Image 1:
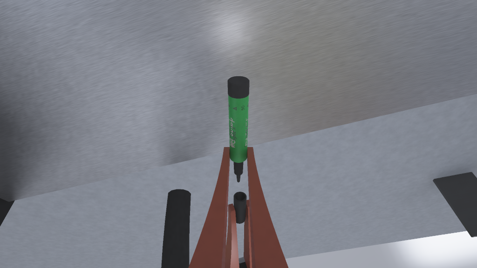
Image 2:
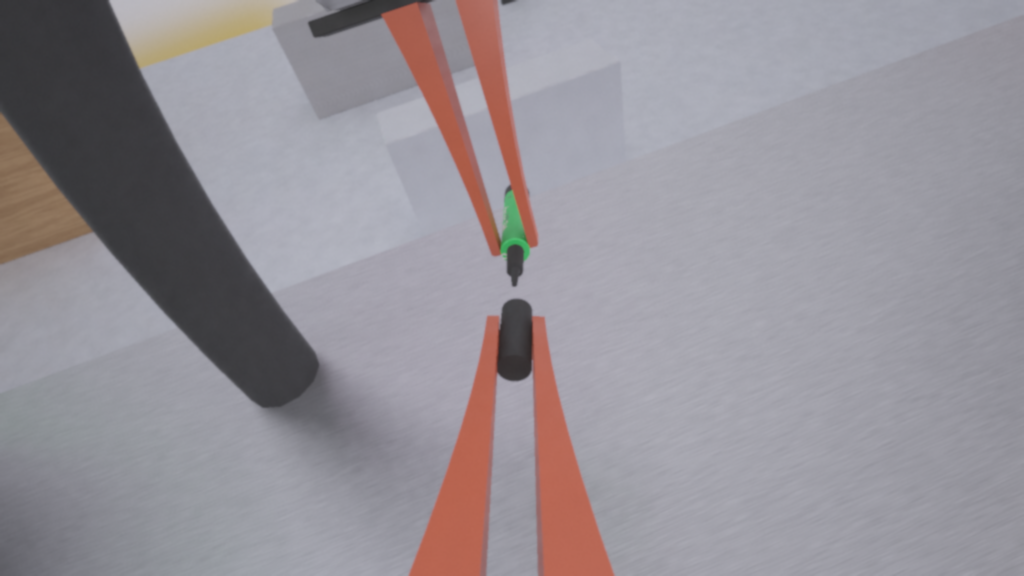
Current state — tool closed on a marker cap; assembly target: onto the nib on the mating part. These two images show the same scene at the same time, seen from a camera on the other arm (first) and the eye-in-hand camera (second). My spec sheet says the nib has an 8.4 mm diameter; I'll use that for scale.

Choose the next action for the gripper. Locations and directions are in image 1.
Shift the marker cap 1.5 mm left and 0.5 mm farther from the camera. Then push it straight on.
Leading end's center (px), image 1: [240, 196]
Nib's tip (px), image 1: [238, 181]
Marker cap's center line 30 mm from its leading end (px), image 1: [239, 216]
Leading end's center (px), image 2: [517, 310]
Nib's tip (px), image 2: [514, 284]
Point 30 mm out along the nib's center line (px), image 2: [513, 328]
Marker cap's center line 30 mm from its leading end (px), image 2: [514, 362]
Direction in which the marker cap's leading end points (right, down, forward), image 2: [0.04, -0.56, 0.83]
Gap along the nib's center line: 19.8 mm
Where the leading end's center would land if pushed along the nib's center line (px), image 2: [517, 282]
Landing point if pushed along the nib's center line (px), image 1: [240, 181]
